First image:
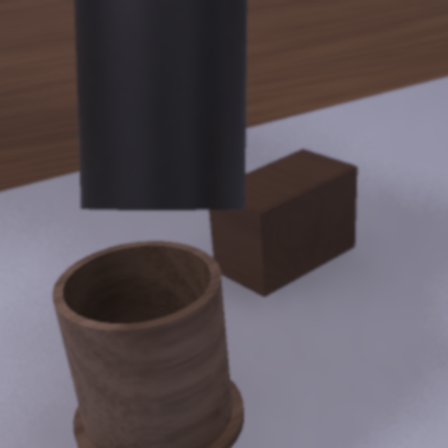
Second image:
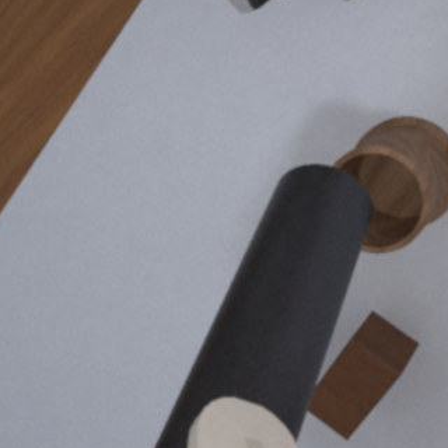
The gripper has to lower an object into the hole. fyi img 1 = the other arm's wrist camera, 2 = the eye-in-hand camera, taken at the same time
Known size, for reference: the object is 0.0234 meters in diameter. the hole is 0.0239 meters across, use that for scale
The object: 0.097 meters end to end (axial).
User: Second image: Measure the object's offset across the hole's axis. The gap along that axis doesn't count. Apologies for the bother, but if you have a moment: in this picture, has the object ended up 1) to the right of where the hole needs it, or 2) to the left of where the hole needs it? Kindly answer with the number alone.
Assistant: 2

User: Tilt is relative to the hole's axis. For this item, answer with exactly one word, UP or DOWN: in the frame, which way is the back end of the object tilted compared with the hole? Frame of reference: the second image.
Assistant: DOWN

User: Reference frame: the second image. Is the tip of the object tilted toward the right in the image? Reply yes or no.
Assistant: no

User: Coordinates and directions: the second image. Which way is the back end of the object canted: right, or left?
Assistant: It's canted right.

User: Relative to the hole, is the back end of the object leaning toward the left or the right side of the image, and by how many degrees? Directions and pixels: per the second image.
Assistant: Toward the right side, 5 degrees

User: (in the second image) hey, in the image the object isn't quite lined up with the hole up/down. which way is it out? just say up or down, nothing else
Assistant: up

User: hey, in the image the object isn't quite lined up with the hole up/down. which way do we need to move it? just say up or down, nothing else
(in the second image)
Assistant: down

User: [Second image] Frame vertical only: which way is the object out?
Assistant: Toward the top
